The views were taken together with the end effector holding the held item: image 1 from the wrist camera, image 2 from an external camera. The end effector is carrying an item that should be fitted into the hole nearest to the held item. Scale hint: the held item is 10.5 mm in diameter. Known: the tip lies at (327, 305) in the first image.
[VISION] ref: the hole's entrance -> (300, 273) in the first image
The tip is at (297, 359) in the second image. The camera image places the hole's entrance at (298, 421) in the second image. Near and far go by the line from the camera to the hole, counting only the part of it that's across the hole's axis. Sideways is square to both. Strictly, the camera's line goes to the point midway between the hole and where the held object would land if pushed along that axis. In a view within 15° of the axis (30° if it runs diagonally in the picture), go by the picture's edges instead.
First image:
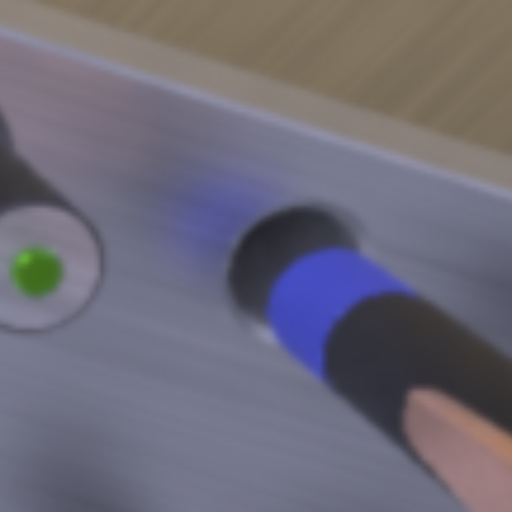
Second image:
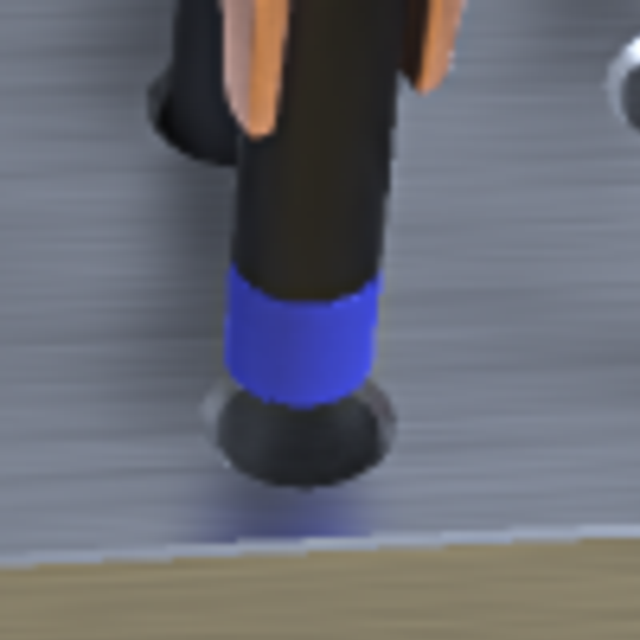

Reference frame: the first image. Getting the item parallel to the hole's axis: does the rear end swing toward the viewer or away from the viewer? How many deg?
0.0 degrees

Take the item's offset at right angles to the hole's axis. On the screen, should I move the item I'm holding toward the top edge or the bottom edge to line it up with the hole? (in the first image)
top

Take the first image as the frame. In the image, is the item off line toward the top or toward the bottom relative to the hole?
Toward the bottom

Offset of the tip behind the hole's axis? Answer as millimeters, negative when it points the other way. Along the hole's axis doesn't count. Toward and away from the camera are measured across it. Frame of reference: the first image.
0.6

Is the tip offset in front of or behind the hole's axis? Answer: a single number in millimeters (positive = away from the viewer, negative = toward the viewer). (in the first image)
0.6

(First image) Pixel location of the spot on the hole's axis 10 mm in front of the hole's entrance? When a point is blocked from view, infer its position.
(360, 319)

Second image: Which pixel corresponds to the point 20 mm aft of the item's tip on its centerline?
(316, 130)

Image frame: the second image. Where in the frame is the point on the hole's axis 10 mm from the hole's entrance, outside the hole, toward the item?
(307, 311)

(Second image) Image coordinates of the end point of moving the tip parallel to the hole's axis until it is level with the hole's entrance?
(293, 413)

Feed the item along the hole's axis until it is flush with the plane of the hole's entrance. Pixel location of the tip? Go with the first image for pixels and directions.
(299, 283)
